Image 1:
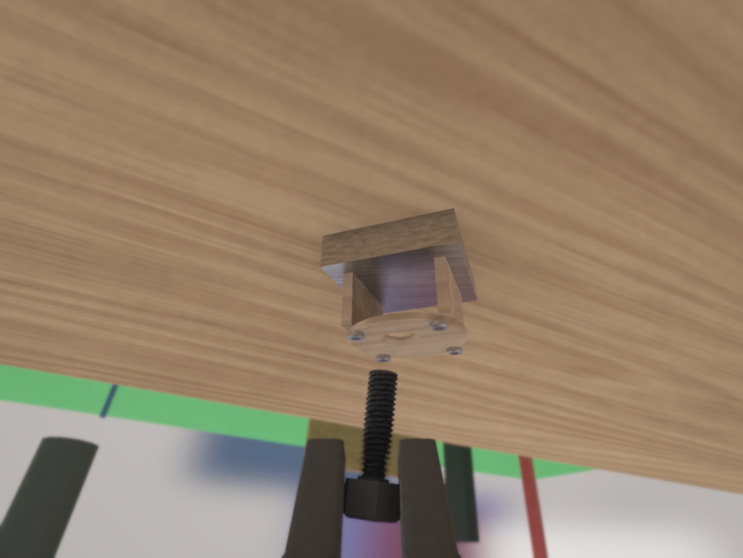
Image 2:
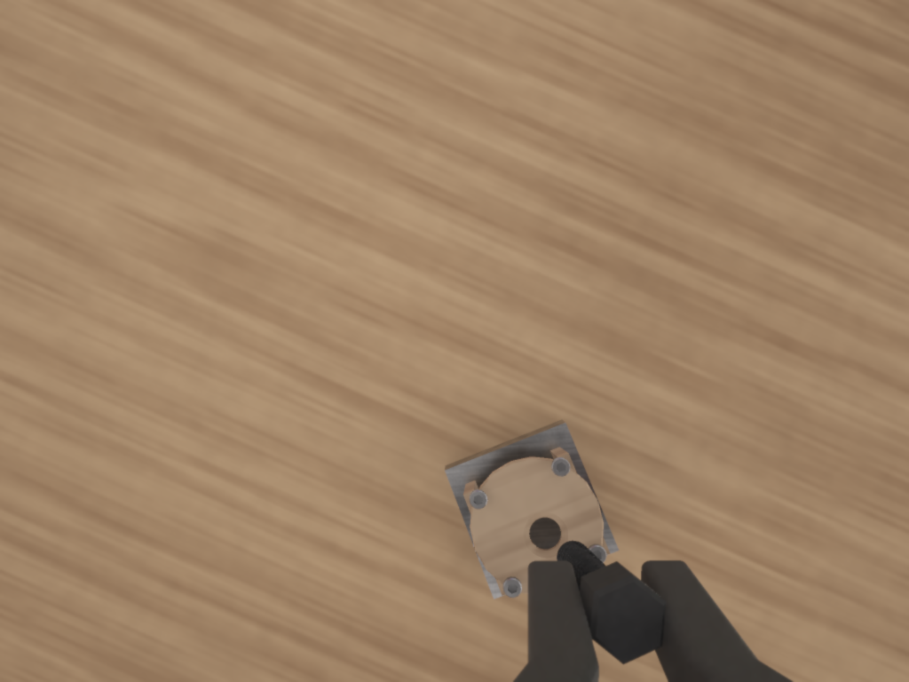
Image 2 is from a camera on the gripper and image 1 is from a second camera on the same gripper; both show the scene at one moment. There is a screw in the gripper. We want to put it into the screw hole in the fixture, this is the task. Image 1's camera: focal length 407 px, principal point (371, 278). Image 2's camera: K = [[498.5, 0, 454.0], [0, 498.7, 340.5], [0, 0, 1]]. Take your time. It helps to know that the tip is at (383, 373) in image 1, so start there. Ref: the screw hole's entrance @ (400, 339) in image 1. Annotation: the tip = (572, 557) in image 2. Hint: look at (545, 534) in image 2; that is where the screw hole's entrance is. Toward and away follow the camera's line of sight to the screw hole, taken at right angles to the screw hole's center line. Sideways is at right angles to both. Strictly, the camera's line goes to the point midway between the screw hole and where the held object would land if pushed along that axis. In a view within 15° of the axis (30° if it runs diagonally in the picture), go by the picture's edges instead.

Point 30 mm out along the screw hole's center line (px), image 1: (404, 455)
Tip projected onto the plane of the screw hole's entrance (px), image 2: (565, 544)
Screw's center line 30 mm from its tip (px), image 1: (371, 501)
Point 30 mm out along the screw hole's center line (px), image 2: (564, 578)
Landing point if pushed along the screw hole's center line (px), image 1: (383, 336)

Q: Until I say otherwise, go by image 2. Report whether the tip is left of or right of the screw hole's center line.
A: Right

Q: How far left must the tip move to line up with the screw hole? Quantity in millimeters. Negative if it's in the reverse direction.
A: 4

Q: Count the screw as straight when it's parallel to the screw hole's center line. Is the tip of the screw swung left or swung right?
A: It's swung left.

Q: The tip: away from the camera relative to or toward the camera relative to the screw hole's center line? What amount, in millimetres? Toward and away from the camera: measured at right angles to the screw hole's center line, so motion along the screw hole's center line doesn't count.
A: Away, 4 mm

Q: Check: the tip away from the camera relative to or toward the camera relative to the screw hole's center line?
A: Away
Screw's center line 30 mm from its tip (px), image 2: (621, 612)
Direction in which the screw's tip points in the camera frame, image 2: [-0.05, 0.12, 0.99]

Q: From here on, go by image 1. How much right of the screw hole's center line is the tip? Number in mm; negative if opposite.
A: -5
